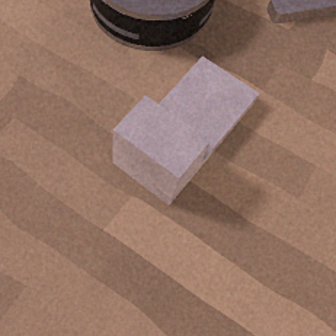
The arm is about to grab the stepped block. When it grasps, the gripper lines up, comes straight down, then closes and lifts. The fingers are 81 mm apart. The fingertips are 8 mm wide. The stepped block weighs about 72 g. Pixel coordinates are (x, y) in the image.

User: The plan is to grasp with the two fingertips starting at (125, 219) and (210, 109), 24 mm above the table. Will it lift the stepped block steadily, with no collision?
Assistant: Yes
